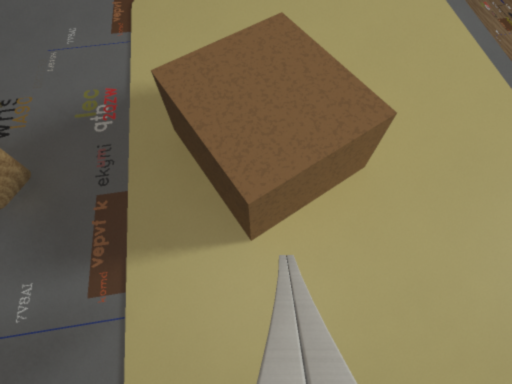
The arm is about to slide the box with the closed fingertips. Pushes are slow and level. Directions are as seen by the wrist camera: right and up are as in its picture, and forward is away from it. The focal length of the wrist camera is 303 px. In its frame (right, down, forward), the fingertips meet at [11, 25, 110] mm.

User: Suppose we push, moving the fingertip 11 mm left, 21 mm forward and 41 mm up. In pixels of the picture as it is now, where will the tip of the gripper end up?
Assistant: [255, 154]

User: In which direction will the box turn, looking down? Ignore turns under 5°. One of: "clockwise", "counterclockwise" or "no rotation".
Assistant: clockwise

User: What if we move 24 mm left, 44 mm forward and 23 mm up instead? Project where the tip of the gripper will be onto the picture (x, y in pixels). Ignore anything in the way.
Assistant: [229, 196]

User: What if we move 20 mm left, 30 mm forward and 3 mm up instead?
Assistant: [236, 238]
